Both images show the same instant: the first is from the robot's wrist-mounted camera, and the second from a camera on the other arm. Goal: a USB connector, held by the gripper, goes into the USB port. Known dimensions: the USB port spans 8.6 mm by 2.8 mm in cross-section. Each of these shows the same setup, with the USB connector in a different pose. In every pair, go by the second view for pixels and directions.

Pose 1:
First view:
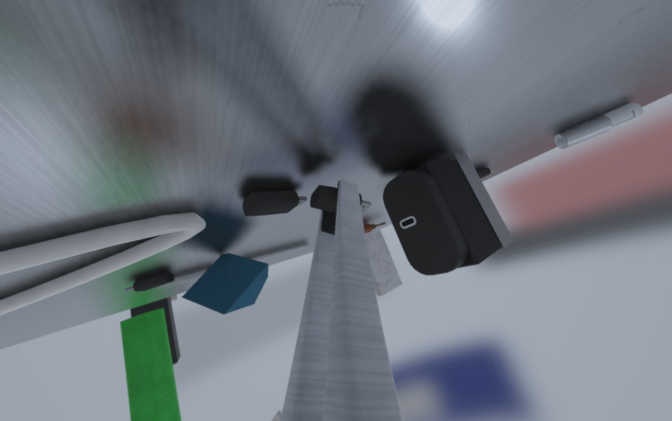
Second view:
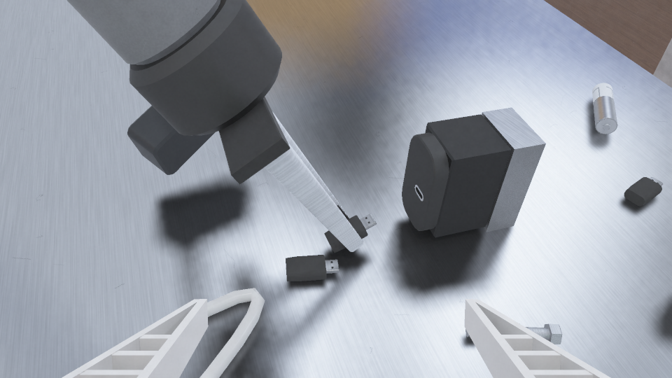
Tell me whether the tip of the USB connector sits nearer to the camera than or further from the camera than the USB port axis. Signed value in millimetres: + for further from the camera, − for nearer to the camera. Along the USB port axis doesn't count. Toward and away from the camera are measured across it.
+9.8

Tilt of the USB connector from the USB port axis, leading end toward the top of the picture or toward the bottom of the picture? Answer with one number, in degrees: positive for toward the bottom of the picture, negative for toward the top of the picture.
-18

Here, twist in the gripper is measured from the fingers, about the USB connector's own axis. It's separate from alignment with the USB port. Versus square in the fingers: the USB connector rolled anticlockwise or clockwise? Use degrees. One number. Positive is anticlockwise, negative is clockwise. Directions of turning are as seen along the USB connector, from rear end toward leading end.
-8

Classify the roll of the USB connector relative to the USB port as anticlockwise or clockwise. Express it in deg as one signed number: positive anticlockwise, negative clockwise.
+2
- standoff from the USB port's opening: 25.2 mm

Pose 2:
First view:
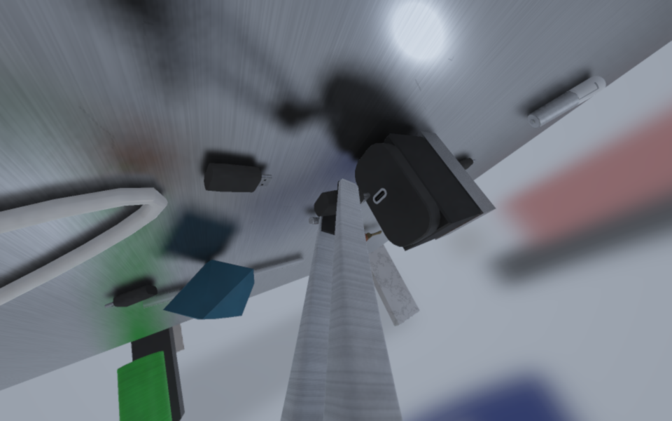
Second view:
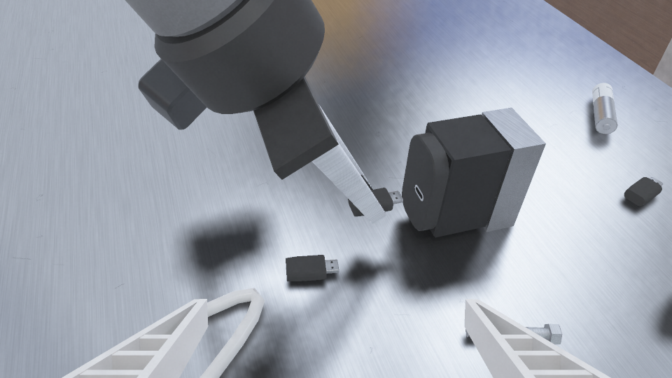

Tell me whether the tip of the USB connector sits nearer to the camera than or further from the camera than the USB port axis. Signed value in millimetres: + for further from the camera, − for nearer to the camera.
0.0

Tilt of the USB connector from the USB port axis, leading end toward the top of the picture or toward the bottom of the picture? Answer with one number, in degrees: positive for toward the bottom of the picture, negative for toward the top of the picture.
0

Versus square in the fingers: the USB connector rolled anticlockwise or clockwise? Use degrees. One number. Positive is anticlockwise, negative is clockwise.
0

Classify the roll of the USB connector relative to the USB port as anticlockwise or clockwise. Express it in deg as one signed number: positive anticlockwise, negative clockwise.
0
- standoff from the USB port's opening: 10.8 mm

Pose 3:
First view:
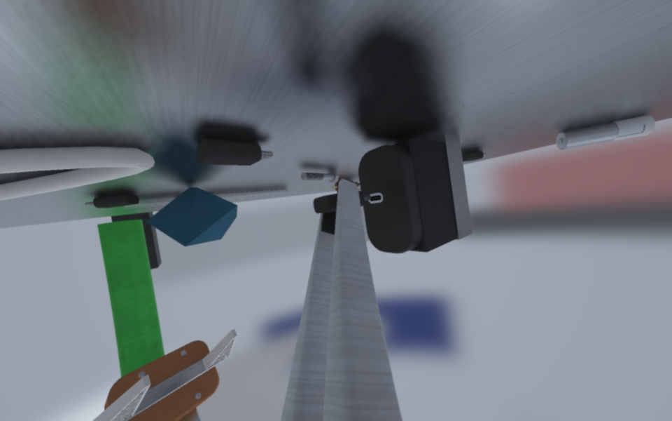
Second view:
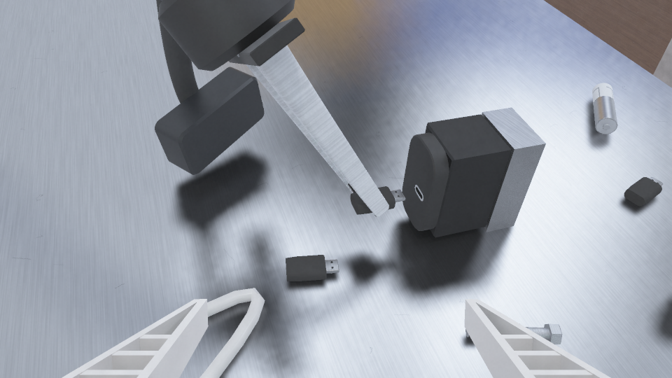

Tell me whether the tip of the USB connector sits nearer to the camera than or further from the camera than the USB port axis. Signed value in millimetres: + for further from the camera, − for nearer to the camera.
+1.6

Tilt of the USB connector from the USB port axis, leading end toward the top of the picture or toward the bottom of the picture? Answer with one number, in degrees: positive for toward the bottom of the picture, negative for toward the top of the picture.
0

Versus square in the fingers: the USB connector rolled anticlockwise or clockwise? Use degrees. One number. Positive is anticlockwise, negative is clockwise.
-26

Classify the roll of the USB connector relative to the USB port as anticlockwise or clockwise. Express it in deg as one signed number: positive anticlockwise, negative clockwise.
+3
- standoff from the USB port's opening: 8.9 mm

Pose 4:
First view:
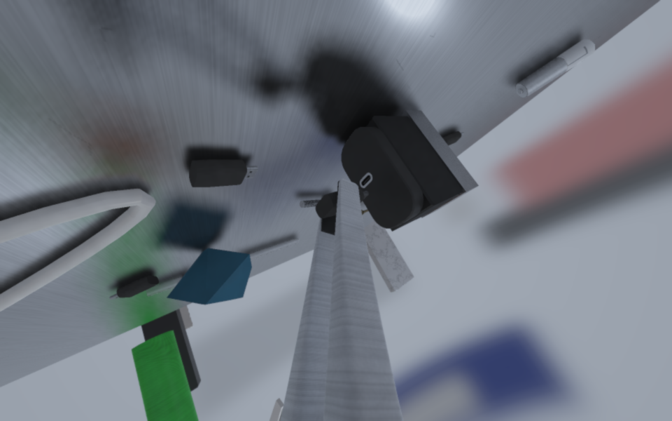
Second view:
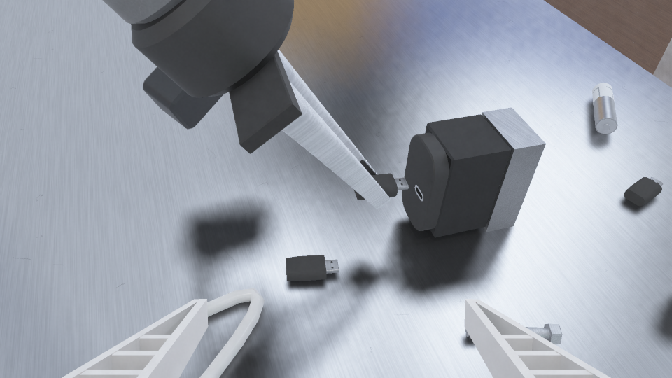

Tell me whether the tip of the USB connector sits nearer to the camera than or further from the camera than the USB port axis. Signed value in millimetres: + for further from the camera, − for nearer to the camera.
-5.9

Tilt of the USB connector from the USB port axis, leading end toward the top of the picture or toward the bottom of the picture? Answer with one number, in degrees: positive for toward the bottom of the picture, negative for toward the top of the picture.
+4

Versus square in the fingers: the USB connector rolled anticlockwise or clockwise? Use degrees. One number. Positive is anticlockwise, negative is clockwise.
-2

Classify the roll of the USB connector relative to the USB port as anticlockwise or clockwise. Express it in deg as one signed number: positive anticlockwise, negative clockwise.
+2
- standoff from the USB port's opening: 8.4 mm

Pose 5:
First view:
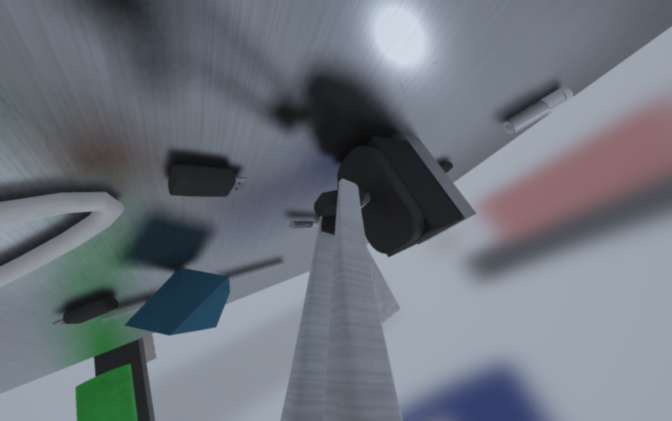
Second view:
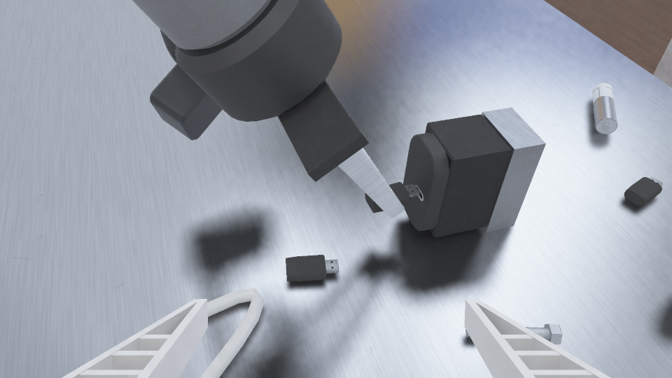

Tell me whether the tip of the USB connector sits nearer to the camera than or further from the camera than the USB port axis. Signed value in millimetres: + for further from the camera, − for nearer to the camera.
+1.9

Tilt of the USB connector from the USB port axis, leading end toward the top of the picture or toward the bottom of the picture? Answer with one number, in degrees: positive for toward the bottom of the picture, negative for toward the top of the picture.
-4

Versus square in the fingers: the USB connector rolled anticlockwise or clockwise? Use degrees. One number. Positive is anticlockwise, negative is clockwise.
-1

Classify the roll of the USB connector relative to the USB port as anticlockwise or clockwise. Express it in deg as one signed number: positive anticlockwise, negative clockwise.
-1
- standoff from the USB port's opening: 0.4 mm
